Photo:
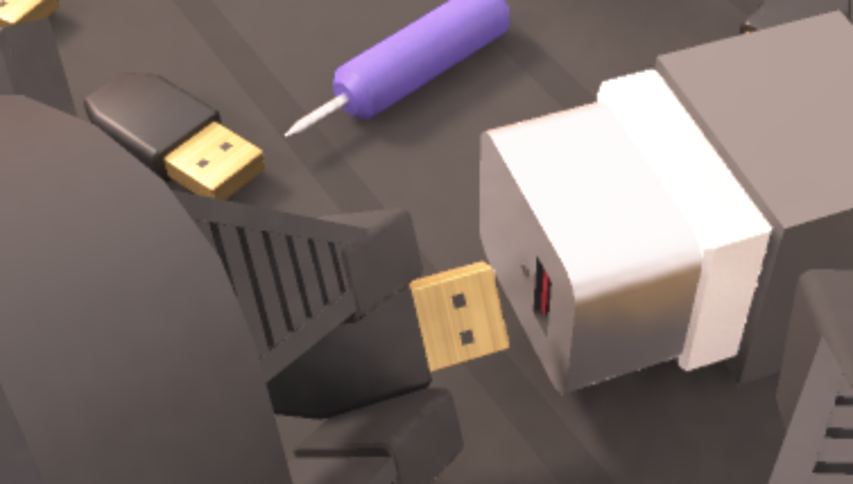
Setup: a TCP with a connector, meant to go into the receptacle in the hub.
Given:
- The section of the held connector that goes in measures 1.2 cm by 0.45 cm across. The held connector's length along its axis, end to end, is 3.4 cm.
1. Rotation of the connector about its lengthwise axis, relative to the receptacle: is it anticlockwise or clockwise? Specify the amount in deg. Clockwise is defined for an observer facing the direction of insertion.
36° anticlockwise
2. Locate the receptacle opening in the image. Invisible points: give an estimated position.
x=542, y=297
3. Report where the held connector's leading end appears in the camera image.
x=496, y=304
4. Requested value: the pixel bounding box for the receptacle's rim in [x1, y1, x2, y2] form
[532, 254, 551, 338]
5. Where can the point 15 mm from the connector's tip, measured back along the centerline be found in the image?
x=394, y=334
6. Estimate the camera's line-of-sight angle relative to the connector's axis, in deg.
75
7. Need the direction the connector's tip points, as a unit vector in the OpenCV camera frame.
[0.93, -0.26, 0.25]
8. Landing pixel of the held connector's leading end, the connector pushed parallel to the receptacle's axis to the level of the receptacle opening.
x=540, y=291
